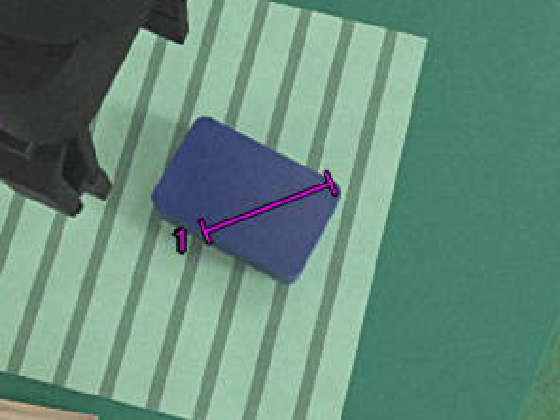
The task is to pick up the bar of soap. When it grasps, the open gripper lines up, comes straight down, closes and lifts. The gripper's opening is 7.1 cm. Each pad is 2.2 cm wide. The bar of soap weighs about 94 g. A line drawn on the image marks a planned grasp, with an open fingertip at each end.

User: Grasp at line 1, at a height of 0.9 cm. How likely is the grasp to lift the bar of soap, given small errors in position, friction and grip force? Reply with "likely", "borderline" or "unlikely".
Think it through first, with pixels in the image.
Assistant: Open fingertips: (205, 231) and (330, 183)
Way in: a finger hits the bar of soap at (194, 206).
Answer: unlikely
